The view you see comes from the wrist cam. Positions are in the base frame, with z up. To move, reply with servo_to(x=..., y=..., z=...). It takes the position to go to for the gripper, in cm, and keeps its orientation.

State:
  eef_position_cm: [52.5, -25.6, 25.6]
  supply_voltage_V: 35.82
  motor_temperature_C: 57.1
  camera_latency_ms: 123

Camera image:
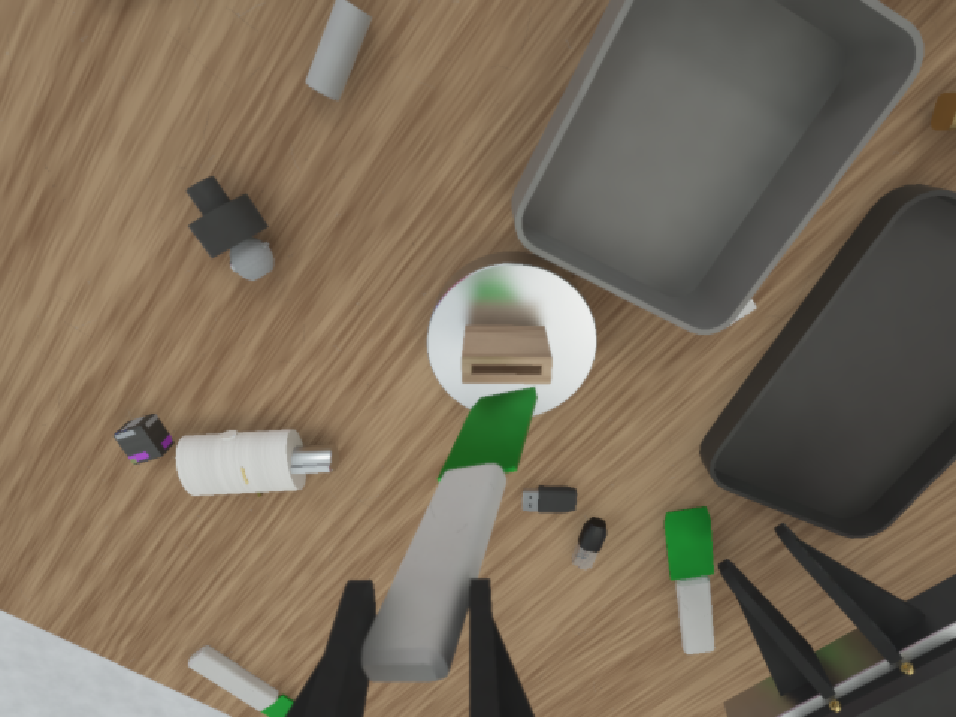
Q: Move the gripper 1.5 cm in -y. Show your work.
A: Now at [52.5, -25.6, 25.6]
Move by [0.0, -1.5, 0.0]
x: 52.5 + 0.0 = 52.5
y: -25.6 - 1.5 = -27.1
z: 25.6 + 0.0 = 25.6
=> servo_to(x=52.5, y=-27.1, z=25.6)
